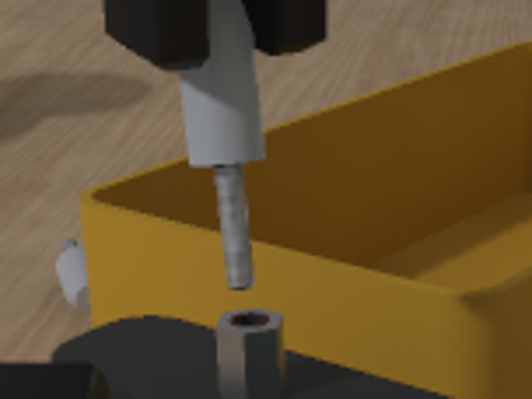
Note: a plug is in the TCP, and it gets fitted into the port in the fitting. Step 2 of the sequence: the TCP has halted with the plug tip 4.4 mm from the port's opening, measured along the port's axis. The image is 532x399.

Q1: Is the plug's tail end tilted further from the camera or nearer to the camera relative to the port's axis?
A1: further
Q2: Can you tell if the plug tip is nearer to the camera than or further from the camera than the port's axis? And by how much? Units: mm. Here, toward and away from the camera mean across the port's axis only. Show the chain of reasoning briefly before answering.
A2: Leading end at (241, 288), port at (249, 320)
Gap along the axis ≈ 4.4 mm
Pushed straight in, it lands at (243, 317)
Its miss has a component of 3.3 px further from the camera
Scale that way ≈ 2.59 px/mm
Offset = 3.3 / 2.59 = 1.3 mm
Final answer: 1.3 mm further
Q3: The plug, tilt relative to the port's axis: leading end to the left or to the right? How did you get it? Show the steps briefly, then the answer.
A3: Leading end at (241, 288)
30 mm back along its center line: (218, 72)
If it were straight, that would be at (230, 78)
The difference has a component of 12.2 px to the left
At about 7.38 px/mm, that's 12.2 / 7.38 = 1.7 mm
Its tail end leans asin(1.7 / 30) = 3° that way, so its leading end points to the right
Final answer: right
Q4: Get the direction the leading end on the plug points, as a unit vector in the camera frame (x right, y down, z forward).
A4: [0.08, 0.95, 0.29]
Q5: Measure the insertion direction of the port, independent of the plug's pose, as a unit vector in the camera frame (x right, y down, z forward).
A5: [0.00, 0.88, 0.48]
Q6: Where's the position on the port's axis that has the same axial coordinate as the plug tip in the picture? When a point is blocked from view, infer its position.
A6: (248, 291)
